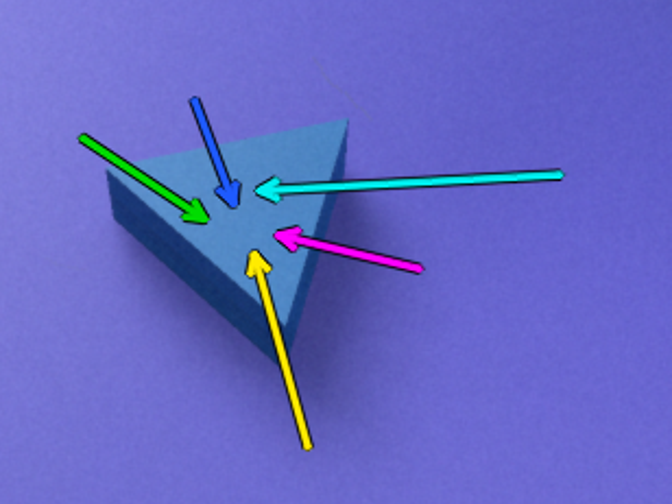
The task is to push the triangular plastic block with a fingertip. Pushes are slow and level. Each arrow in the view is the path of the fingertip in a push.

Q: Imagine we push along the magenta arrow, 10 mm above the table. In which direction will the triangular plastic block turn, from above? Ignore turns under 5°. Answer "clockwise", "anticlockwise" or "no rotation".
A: no rotation

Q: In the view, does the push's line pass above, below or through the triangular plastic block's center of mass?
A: Through it

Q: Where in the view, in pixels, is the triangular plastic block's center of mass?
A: [246, 226]

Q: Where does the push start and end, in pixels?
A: From [419, 268] to [279, 235]
